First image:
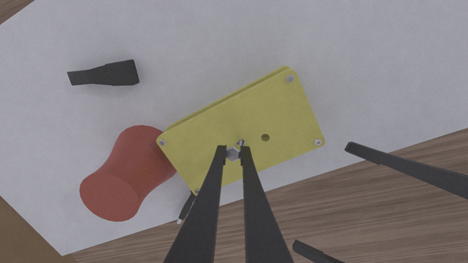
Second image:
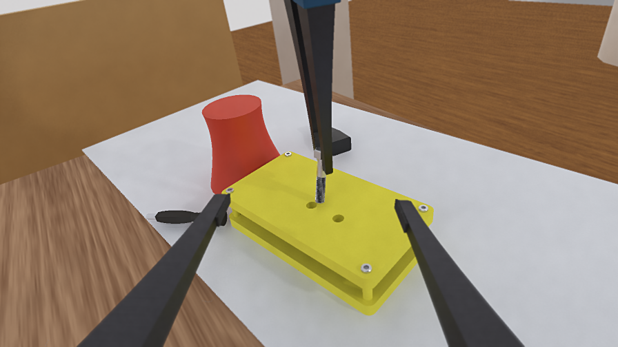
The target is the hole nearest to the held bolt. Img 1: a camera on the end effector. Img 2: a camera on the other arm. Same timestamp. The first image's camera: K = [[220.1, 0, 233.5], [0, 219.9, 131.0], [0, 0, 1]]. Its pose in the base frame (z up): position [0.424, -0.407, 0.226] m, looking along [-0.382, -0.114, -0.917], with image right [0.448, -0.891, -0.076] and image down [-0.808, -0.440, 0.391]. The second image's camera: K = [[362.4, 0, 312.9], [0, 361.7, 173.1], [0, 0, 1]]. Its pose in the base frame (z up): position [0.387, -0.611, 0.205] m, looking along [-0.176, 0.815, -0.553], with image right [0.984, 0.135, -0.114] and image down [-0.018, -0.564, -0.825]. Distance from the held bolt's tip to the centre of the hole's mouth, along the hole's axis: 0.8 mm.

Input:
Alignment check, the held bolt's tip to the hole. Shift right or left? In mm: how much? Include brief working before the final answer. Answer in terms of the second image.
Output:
Tip at [319, 201], hole at [311, 205]
Gap along the axis ≈ 0.8 mm
Pushed straight in, it lands at [319, 202]
Its miss has a component of 8.6 px right
Scale that way ≈ 1.61 px/mm
Offset = 8.6 / 1.61 = 5.3 mm
=> Left, 5.3 mm
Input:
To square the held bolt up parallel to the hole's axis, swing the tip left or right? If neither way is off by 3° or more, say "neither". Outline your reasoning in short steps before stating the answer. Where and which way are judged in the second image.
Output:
Tip at [319, 201]
20 mm back along its center line: [321, 171]
If it were straight, that would be at [316, 175]
The difference has a component of 5.8 px right
At about 1.68 px/mm, that's 5.8 / 1.68 = 3.5 mm
Its tail end leans asin(3.5 / 20) = 10° that way, so its tip points left
=> Right
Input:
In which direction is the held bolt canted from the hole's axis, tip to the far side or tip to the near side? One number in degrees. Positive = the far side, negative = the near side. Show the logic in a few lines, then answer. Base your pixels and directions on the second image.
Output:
If it were straight, the held bolt would be seen about 52° from end-on
It's seen about 63° from end-on
Its tail end leans 63 - 52 = 11° to the far side, so its tip points to the near side
=> -11
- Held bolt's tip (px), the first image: [241, 142]
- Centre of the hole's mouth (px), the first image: [241, 148]
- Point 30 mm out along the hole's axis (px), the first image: [239, 168]
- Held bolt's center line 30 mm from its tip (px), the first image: [233, 152]
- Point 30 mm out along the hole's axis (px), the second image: [305, 164]
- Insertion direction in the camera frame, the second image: [0.11, 0.83, 0.55]
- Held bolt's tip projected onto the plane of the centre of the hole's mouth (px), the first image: [241, 142]
